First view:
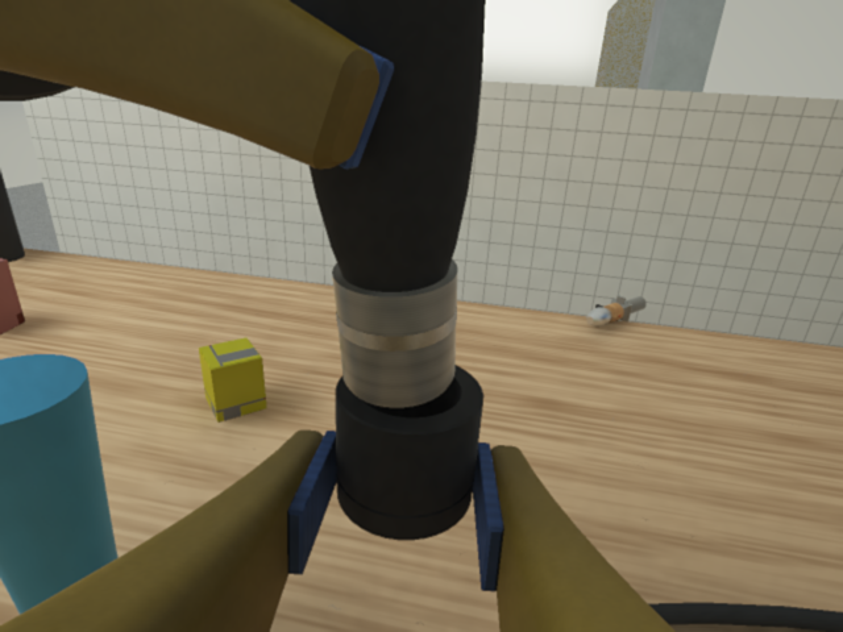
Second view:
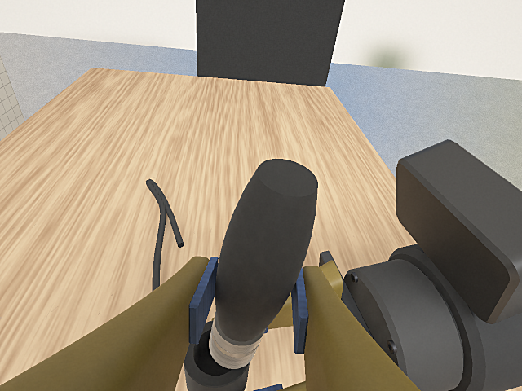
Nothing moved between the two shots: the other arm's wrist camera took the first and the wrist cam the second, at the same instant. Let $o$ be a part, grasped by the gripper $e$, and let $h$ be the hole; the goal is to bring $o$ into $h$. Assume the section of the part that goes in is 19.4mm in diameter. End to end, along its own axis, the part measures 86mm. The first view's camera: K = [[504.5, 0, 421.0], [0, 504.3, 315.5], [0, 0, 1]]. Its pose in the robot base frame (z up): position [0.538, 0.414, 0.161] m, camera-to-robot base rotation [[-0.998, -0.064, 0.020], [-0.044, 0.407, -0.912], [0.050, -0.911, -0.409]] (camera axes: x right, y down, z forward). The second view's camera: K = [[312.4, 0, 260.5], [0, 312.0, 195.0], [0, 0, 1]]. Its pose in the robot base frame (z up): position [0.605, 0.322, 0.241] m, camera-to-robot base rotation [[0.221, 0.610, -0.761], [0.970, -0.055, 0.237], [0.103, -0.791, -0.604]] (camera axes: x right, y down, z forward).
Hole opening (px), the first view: [410, 387]
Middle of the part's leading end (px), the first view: [399, 373]
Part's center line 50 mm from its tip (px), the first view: [387, 49]
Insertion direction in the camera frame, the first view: [-0.05, 0.92, 0.40]
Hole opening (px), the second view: [217, 350]
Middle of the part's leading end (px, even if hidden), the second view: [232, 344]
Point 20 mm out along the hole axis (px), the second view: [217, 324]
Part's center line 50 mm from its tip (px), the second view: [257, 269]
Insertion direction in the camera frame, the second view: [-0.09, 0.79, 0.60]
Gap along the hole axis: 6 mm
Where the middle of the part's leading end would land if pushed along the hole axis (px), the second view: [232, 352]
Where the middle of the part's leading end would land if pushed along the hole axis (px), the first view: [397, 404]
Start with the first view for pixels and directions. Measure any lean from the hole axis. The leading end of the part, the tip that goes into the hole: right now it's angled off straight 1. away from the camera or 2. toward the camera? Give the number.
1
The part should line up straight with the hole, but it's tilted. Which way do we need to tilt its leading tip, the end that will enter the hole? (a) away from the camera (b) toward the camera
b
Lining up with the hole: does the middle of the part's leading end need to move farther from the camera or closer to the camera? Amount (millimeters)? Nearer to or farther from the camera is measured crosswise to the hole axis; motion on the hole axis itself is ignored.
Farther, 6 mm
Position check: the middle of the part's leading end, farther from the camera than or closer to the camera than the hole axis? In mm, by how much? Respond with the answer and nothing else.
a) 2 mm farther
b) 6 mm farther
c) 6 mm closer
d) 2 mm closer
c
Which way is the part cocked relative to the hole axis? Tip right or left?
Right
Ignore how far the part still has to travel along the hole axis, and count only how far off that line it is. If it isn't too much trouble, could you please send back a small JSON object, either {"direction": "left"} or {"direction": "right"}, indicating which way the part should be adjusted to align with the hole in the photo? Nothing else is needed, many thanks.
{"direction": "right"}
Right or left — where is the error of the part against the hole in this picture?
Left
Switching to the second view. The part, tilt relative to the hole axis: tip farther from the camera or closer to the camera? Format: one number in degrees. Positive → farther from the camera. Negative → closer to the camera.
2
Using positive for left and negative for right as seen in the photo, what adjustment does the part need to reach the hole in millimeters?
+6 mm
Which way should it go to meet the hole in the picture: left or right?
Left
